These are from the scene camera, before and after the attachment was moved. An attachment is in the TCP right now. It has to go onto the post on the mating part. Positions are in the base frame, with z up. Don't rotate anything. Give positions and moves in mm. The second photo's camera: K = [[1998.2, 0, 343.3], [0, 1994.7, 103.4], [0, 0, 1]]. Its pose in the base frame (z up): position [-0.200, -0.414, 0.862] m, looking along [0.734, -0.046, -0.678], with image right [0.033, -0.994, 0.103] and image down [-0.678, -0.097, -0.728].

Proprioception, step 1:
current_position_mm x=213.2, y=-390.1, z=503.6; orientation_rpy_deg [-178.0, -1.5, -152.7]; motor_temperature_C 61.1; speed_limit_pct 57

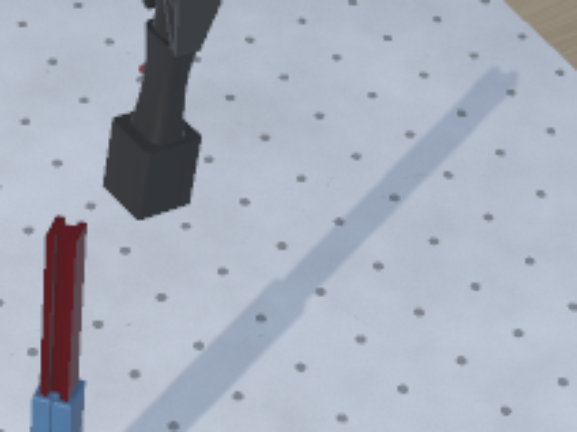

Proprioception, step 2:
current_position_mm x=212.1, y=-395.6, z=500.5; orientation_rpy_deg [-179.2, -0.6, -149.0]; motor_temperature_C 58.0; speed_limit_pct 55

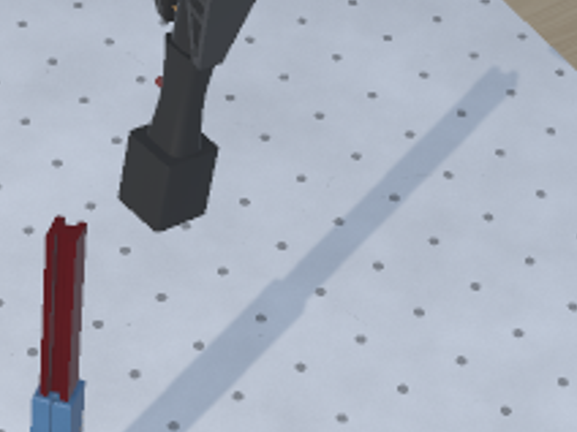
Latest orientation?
[-179.2, -0.6, -149.0]
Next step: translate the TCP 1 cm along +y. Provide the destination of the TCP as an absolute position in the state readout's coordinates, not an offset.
x=212.1, y=-385.6, z=500.5
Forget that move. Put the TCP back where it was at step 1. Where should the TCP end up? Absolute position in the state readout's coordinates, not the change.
x=213.2, y=-390.1, z=503.6
